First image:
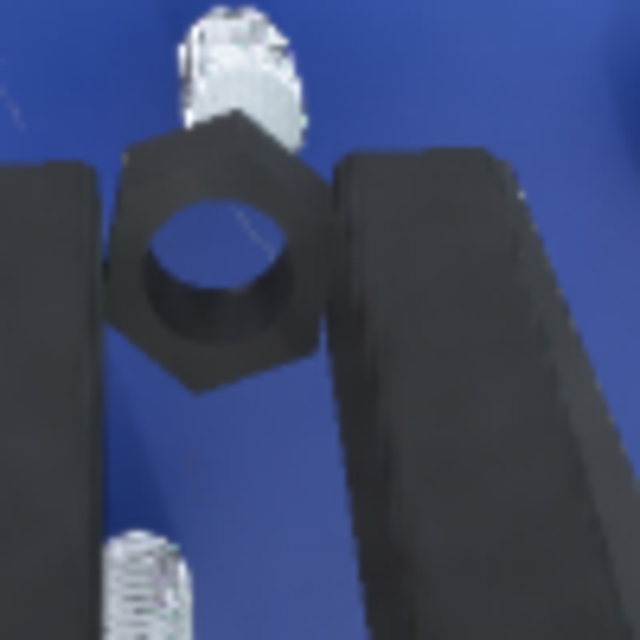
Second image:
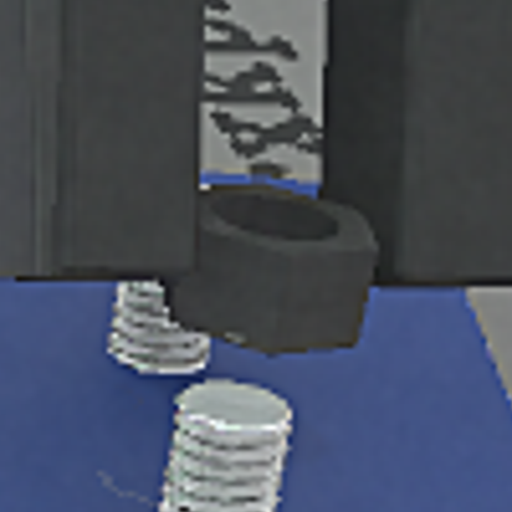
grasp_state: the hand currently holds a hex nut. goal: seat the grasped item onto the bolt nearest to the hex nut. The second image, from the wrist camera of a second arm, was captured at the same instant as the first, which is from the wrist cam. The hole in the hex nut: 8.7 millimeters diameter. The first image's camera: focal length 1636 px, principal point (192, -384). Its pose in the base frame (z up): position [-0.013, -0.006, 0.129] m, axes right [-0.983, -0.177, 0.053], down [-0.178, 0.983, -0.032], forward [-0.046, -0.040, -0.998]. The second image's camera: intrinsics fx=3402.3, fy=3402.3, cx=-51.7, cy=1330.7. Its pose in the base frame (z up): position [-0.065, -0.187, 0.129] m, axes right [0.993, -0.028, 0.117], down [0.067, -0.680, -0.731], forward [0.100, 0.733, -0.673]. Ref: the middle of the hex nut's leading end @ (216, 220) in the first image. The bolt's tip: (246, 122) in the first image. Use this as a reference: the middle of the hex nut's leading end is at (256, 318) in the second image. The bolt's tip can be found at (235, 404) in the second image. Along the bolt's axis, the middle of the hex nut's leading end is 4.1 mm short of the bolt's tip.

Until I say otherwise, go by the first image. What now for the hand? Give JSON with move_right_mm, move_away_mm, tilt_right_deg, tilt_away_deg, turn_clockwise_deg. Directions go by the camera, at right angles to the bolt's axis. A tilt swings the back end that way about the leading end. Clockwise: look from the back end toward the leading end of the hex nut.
{"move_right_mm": 2.8, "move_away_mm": -4.2, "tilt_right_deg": 2, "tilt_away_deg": -2, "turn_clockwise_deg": 0}

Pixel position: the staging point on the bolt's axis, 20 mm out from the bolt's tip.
(274, 260)

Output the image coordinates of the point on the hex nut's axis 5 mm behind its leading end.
(218, 259)

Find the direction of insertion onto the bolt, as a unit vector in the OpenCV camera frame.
[-0.04, -0.05, 1.00]

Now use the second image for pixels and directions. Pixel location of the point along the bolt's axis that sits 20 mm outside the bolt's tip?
(288, 103)

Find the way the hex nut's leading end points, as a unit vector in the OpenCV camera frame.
[-0.14, 0.80, 0.58]

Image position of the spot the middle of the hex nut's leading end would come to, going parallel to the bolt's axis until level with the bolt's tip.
(246, 376)

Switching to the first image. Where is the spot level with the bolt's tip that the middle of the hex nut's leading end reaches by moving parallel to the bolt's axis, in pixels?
(213, 193)
